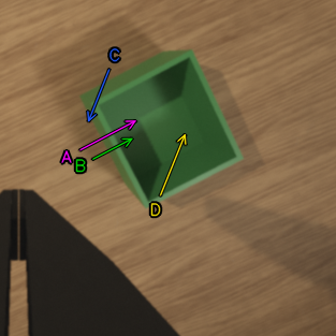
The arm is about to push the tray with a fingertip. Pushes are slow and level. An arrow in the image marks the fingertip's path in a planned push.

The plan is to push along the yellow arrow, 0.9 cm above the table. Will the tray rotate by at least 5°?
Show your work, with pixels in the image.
The push goes from [160, 195] to [184, 135].
In the image, it goes mostly up.
The center of mass is at [152, 123]. Projected to the push's height, it's at [147, 121].
The push's line passes right of the center of mass.
Pushing up, right of the center of mass, turns it counterclockwise.
Answer: Yes.
